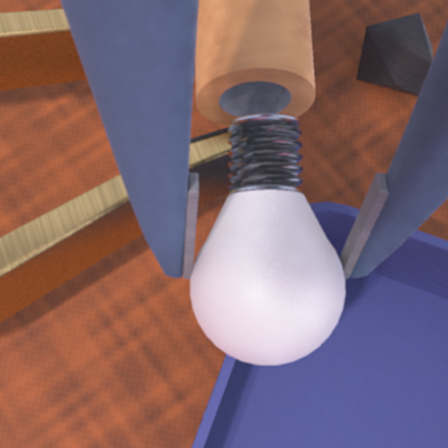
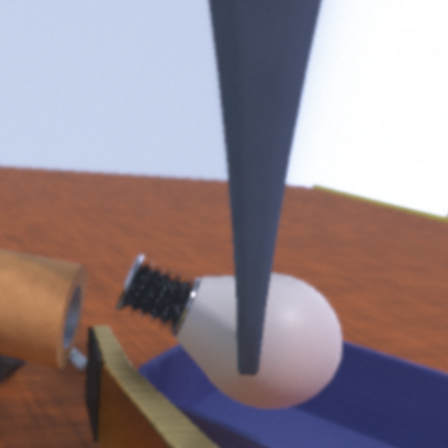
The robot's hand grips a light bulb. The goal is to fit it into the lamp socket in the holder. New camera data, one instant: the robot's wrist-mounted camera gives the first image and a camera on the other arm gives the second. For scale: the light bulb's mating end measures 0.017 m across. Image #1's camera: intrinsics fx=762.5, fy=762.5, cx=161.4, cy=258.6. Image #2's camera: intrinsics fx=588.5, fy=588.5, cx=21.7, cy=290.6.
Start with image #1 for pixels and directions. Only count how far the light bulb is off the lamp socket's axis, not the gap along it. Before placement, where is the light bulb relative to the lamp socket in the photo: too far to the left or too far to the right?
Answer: It's too far to the right.
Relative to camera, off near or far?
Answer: Near
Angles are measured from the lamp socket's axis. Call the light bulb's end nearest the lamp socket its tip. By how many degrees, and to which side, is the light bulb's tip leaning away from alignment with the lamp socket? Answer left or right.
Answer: 2 degrees, right
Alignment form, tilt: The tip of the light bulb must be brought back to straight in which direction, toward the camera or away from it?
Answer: The tip must be brought back 12° away from the camera.
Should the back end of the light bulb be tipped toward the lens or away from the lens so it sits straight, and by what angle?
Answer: Toward the lens, 12°
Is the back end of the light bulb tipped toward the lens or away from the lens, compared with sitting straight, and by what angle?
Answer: Away from the lens, 12°
